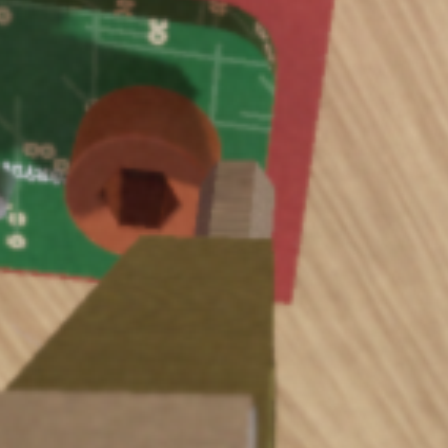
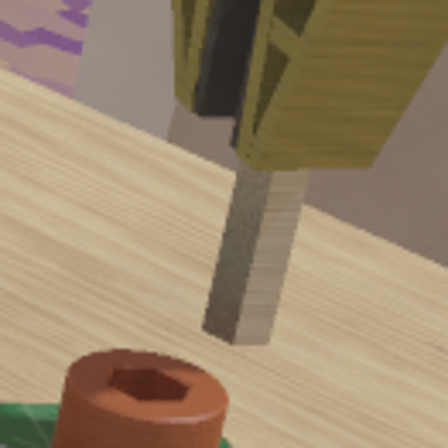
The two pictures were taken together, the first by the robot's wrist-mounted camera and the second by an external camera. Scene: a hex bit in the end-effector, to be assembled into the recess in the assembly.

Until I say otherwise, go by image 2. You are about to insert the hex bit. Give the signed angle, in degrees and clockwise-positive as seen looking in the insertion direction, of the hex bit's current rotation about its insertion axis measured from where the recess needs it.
-6°

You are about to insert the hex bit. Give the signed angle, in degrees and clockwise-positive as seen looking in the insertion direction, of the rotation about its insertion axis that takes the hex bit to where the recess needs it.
+6°

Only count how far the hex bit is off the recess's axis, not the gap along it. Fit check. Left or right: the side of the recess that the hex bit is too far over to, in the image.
Right

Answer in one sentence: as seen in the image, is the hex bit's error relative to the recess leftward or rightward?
Its error is rightward.

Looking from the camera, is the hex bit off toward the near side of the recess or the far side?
Far side

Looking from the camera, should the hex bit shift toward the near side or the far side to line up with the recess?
Near side
